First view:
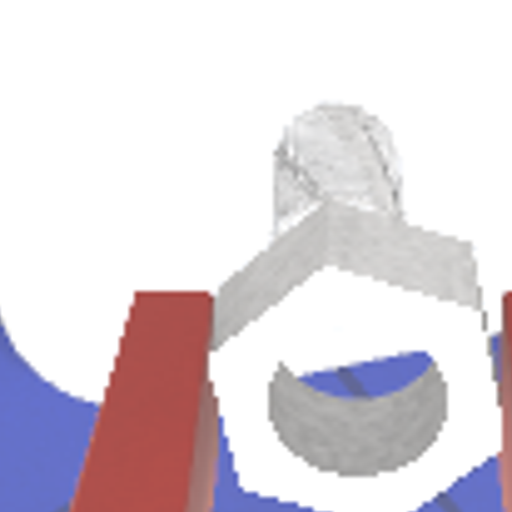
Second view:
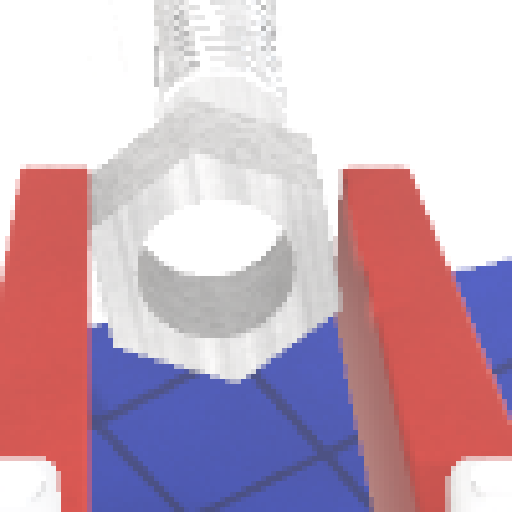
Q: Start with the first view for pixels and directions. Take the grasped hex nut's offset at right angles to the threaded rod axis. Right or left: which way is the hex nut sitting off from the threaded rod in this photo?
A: right

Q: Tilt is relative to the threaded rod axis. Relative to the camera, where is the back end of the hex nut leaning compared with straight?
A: Away from the camera

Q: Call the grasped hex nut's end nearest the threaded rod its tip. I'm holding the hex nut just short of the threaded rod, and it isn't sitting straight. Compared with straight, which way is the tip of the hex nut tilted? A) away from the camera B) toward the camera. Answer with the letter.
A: B
